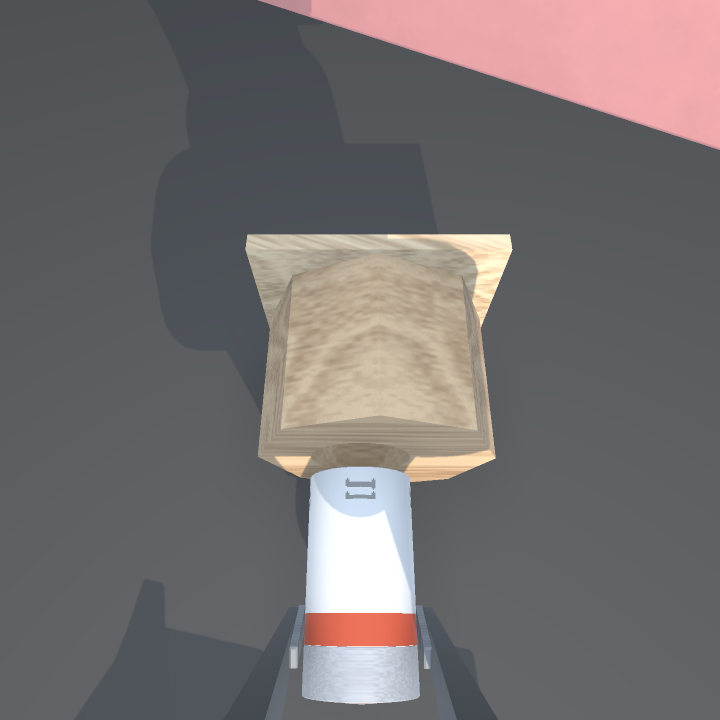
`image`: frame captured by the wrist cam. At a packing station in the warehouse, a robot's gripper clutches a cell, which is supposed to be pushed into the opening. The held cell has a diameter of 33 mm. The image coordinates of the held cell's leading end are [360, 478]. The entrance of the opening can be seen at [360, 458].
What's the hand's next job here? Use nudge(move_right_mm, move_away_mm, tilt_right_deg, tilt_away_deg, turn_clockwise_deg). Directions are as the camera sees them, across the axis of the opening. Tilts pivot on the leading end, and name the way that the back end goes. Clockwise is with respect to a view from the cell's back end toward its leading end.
nudge(0.1, 0.0, 0, 0, 0)
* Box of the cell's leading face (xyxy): [310, 465, 409, 489]
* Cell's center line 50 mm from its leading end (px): [360, 650]
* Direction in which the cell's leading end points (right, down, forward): [0.00, -0.89, 0.45]
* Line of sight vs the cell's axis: 76°
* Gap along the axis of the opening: 7 mm
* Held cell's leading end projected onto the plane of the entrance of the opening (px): [360, 458]
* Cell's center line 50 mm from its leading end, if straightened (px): [359, 650]
